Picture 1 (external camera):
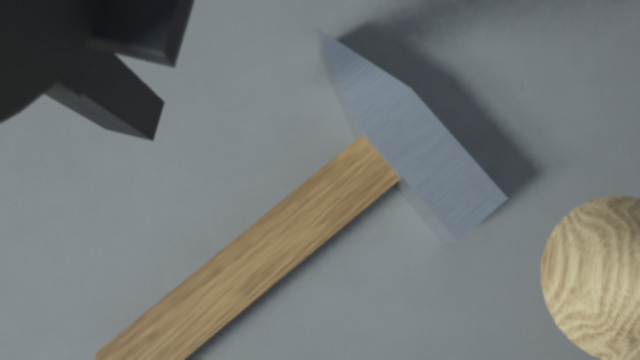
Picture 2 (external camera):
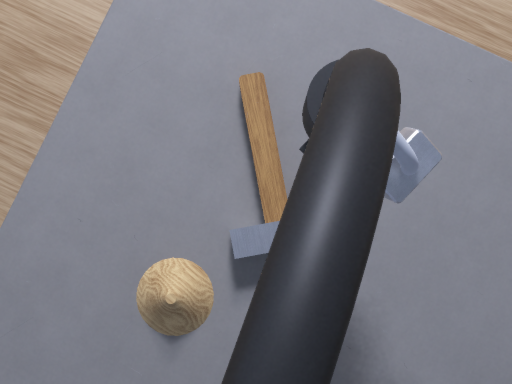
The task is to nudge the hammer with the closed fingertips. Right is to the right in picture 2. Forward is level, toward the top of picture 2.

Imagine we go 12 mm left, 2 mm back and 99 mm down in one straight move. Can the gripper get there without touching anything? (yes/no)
no
